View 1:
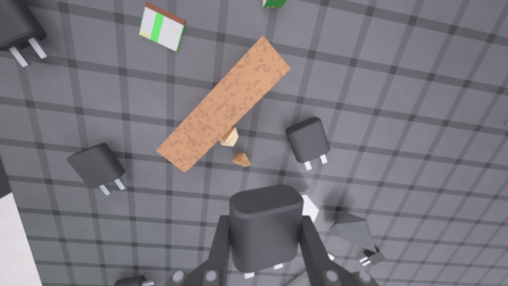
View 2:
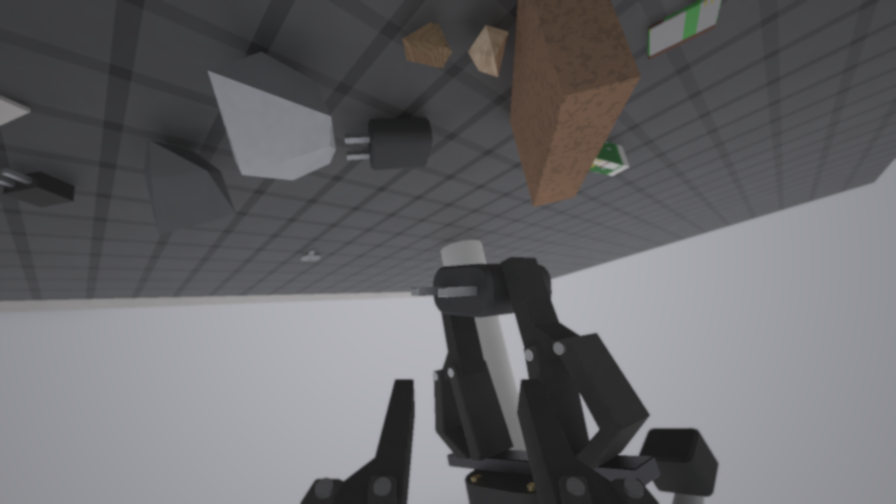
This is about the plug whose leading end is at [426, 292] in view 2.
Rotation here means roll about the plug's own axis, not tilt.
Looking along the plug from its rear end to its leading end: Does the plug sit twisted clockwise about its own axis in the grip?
No

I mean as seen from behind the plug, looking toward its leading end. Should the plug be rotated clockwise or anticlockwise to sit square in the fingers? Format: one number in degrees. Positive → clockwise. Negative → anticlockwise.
+18.1

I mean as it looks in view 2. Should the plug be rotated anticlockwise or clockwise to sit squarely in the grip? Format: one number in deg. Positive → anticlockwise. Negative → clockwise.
+18.1

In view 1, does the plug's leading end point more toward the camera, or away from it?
Away
